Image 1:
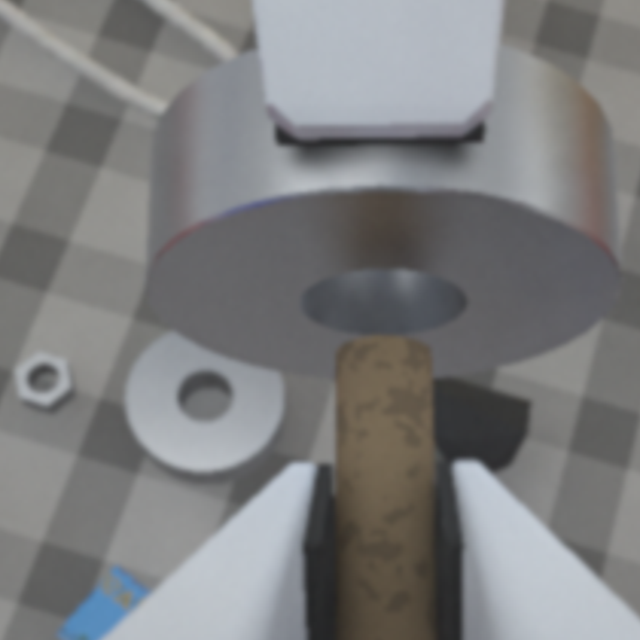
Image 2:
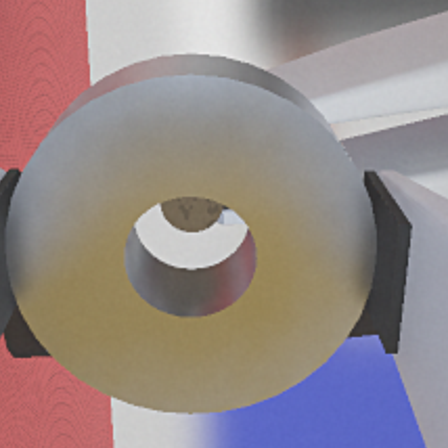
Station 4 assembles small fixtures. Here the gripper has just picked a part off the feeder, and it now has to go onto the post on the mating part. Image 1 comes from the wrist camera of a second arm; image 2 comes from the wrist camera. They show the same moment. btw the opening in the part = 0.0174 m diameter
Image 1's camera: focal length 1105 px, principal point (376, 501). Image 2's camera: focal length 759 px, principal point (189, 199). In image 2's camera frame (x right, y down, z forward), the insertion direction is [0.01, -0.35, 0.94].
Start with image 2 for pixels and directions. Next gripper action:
It's lined up and straight, so guide it straight on.
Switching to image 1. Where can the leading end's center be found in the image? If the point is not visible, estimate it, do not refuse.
(383, 305)
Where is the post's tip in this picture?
(383, 353)
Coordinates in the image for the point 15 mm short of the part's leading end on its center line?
(382, 173)
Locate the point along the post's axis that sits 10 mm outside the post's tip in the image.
(383, 262)
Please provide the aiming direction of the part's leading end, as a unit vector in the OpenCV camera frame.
[0.01, 0.97, -0.22]
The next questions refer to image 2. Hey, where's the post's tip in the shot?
(191, 203)
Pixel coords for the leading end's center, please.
(191, 216)
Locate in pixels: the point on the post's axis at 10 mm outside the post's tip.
(191, 228)
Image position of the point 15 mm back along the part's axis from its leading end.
(190, 258)
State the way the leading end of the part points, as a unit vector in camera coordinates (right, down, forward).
[0.01, -0.35, 0.94]
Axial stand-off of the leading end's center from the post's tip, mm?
5 mm
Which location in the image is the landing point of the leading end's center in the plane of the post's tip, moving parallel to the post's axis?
(191, 203)
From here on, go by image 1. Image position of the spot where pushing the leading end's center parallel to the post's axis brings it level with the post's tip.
(383, 353)
